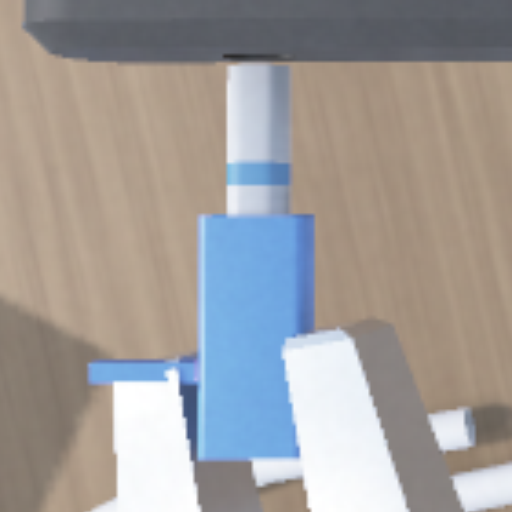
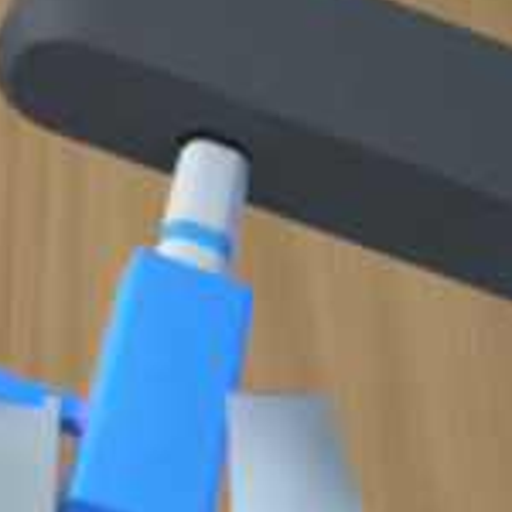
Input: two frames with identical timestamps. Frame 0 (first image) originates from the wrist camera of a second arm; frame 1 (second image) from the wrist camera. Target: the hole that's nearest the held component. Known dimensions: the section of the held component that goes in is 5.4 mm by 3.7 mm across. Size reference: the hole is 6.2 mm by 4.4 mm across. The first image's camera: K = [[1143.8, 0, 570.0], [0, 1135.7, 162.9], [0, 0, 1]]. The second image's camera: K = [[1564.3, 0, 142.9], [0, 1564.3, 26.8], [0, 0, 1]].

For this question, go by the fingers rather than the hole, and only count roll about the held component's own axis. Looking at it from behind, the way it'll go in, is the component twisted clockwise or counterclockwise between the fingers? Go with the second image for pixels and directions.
clockwise
